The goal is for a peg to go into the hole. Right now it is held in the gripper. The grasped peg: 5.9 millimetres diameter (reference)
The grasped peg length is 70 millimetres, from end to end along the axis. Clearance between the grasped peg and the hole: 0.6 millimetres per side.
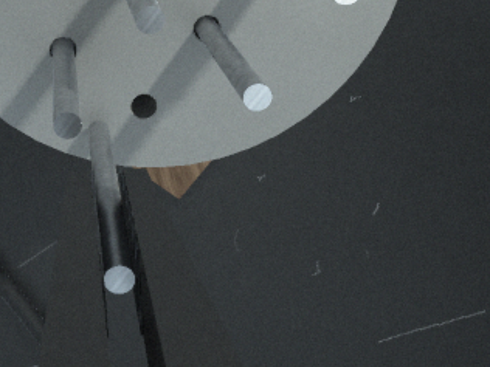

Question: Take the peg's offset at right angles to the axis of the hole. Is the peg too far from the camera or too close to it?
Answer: Too far from the camera, by 2.6 mm.
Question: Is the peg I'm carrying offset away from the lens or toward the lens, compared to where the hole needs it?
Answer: It's offset away from the lens.
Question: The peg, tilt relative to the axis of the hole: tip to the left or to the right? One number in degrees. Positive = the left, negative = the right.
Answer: -0.3
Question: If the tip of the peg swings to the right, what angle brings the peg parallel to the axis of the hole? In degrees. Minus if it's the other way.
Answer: -0.3
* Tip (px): [98, 130]
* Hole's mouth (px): [144, 106]
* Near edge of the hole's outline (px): [141, 95]
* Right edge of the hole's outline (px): [156, 104]
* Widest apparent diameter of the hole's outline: 26 px
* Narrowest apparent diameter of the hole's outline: 24 px
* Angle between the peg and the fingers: 0.2°
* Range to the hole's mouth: 21.9 cm
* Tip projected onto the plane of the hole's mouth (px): [97, 126]
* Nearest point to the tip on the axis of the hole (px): [145, 110]
